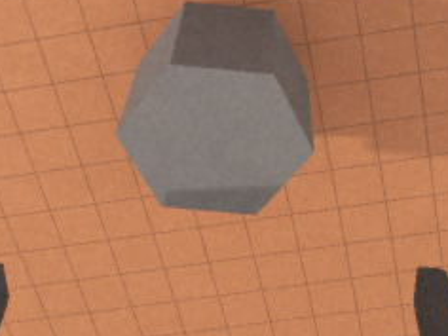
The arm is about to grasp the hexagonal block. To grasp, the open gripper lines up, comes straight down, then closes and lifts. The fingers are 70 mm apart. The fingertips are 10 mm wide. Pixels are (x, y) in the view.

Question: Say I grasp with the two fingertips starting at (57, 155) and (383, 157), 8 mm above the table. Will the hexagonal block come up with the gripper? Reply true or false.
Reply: false
